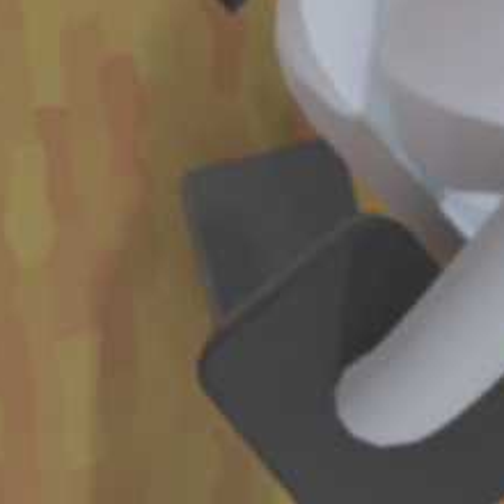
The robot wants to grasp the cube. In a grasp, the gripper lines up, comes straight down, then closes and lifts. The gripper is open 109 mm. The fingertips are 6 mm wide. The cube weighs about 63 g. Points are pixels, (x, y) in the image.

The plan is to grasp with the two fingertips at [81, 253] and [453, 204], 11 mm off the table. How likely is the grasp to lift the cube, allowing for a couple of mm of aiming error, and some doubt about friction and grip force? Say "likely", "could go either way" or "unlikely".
likely
